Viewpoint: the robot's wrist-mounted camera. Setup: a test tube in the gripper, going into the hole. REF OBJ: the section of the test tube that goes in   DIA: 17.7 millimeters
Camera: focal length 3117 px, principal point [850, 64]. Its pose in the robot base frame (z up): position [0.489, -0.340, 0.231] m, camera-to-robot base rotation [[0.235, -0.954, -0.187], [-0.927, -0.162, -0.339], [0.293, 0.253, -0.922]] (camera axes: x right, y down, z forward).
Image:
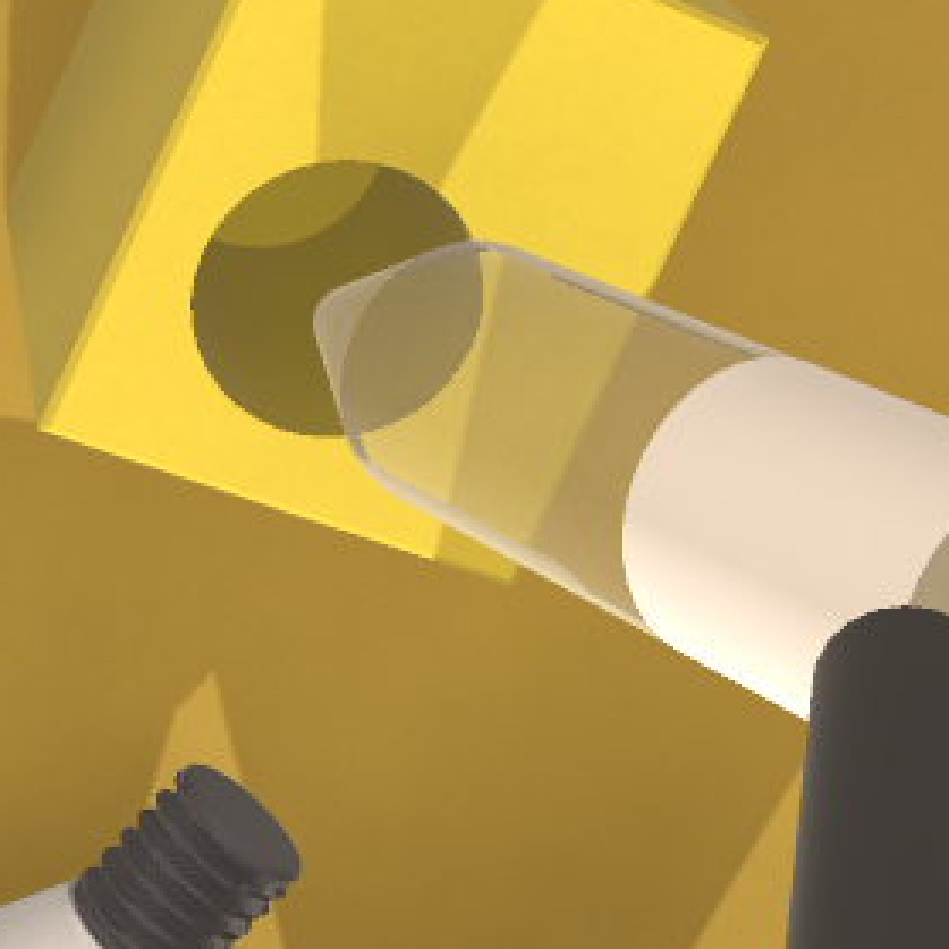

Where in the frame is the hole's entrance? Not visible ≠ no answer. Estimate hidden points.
[339, 300]
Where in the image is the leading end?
[342, 318]
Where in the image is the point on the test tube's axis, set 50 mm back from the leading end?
[774, 519]
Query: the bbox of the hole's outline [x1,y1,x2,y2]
[191, 160, 483, 437]
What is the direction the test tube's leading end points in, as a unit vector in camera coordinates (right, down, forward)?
[-0.61, -0.16, 0.77]
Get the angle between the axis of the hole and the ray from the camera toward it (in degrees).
21 degrees
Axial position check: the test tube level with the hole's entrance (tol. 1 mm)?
Yes
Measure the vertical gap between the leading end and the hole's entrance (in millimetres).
0.9 mm
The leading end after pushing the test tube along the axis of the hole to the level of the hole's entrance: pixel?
[340, 313]
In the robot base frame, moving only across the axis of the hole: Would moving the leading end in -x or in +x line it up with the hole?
+x
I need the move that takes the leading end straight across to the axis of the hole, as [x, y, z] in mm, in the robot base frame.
[1.0, 0.2, 0.0]
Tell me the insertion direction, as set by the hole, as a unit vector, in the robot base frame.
[0.00, 0.00, -1.00]
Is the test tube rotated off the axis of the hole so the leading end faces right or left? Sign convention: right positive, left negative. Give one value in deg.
-20
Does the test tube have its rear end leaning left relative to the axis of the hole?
No
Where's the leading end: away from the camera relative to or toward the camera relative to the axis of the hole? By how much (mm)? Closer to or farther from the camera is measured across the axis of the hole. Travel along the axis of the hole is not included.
Away, 0.9 mm
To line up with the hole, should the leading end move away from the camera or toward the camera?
Toward
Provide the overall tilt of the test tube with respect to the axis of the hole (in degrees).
21 degrees
